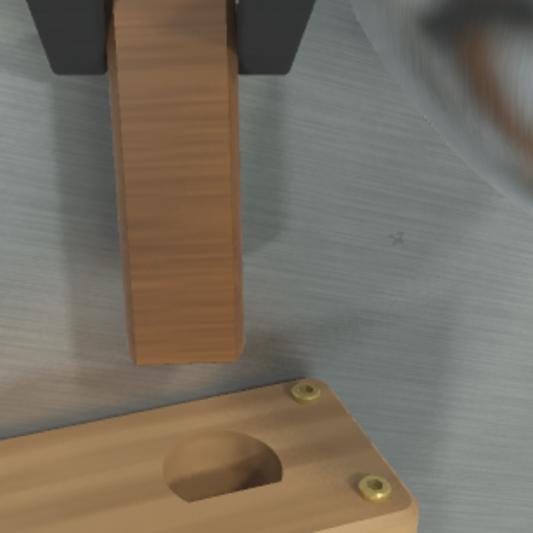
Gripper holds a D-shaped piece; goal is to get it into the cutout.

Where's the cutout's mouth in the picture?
(222, 468)
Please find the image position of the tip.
(185, 346)
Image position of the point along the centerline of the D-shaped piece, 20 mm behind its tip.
(179, 216)
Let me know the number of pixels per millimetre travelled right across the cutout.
7.1
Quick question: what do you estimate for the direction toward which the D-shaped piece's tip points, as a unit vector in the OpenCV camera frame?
[0.04, 0.92, 0.39]
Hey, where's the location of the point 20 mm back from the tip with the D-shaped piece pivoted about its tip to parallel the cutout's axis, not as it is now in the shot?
(186, 215)
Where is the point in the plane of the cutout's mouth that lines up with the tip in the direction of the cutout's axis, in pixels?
(185, 465)
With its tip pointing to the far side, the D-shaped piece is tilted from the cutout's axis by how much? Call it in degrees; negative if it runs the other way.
0.1
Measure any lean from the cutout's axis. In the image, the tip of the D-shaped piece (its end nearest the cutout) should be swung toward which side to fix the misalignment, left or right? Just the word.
left
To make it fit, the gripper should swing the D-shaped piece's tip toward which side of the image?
Left
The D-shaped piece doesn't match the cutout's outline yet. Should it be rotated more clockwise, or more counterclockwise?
It should be rotated more counterclockwise.
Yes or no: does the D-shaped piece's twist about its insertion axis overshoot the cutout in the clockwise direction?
Yes
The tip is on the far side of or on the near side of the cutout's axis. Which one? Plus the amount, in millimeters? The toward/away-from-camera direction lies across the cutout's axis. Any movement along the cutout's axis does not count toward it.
1 mm to the far side
